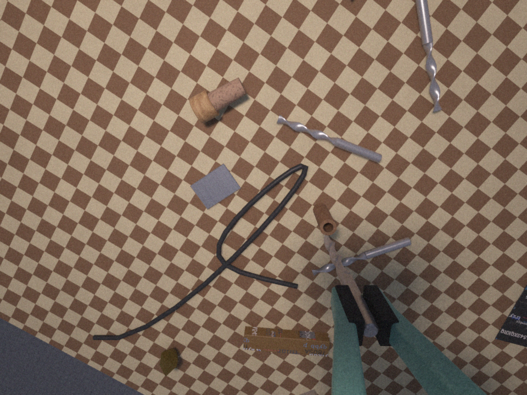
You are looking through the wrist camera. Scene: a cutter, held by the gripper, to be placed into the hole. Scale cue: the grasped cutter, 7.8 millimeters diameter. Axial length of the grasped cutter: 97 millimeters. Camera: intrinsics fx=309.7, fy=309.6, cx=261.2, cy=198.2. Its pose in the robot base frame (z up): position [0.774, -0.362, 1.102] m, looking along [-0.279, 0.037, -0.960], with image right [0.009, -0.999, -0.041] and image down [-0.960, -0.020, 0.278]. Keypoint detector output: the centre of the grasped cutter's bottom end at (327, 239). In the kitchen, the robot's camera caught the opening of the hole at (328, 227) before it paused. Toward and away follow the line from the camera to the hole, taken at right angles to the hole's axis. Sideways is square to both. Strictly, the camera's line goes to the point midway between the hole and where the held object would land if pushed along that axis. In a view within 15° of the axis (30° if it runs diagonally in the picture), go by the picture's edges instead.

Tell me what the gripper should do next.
Tilt the cutter's tail end 3 deg to the near side, pivoting on its leading end. Move the cutter 3.9 mm right and 0.8 mm to the near side. Then guide it straight in.

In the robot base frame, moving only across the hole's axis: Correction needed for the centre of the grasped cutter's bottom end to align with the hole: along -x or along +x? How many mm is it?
+x, 2.4 mm

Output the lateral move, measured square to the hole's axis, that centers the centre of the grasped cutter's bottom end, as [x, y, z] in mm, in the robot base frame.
[2.4, -3.2, 0.0]

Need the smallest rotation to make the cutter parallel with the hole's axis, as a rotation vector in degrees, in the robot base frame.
[-2, 2, 0]

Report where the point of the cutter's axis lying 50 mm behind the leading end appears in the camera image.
(344, 275)

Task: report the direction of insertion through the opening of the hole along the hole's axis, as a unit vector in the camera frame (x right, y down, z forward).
[0.04, -0.28, 0.96]

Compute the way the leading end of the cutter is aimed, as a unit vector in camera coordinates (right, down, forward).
[0.00, -0.31, 0.95]

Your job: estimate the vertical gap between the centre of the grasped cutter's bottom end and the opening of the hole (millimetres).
18.0 mm
